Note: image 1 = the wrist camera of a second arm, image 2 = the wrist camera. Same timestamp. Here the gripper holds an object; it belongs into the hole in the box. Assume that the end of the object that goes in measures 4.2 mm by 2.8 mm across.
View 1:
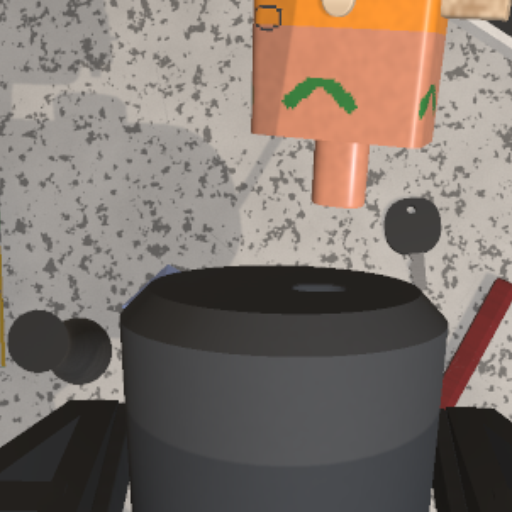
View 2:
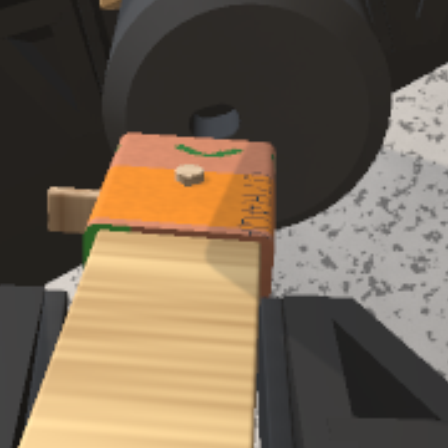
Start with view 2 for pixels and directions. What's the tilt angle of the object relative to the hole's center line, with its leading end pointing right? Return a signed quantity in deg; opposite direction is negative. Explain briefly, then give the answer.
Leading end at (200, 153)
30 mm back along its center line: (165, 336)
If it were straight, that would be at (194, 383)
The difference has a component of 29.2 px left
At about 16.57 px/mm, that's 29.2 / 16.57 = 1.8 mm
Its rear end leans asin(1.8 / 30) = 3° that way, so its leading end points right
So: 3
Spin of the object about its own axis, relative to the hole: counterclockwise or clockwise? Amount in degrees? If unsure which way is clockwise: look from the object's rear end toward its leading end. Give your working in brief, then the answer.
Across its leading end, its midline runs from (176, 152) to (224, 155)
Matched to the hole, that would run from (177, 159) to (223, 147)
So it's rolled about 19° clockwise
So: Clockwise, 19°
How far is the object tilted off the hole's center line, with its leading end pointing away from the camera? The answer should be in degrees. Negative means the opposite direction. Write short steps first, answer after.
If it were straight, the object would be seen about 28° from end-on
It's seen about 21° from end-on
Its rear end leans 28 - 21 = 7° towards the camera, so its leading end points away from the camera
So: 7
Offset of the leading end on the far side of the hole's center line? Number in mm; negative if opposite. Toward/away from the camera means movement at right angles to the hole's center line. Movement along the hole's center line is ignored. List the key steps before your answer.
View 2: leading end at (200, 153), hole at (214, 123)
View 1: leading end at (337, 203), hole at (320, 287)
Let g be the gap along the axis, d the offset away from view 2's camera, and s the offset to the right in view 2
s ≈ -1.2 mm
In view 2 it looks 2.6 mm out along the axis: 0.44 g + 0.9 d + 0.01 s = 2.6
In view 1 it looks 6.4 mm out along the axis: 0.98 g + 0.17 d + 0.04 s = 6.4
Solving: g = 6.6 mm, d = -0.3 mm
So: -0.3
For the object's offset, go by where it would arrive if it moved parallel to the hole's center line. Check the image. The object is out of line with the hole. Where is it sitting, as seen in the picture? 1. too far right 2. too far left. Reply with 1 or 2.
2
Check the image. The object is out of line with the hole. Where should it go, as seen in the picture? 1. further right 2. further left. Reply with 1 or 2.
1
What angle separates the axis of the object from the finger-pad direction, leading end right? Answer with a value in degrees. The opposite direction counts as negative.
5
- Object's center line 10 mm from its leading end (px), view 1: (348, 58)
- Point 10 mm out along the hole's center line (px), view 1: (325, 156)
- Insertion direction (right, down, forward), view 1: [-0.03, 0.94, 0.34]
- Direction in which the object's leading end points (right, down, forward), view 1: [-0.05, 0.89, 0.46]
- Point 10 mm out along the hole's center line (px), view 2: (214, 176)
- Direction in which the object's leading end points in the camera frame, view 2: [0.09, -0.47, 0.88]
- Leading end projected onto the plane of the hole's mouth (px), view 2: (201, 119)
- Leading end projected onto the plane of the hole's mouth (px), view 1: (333, 289)
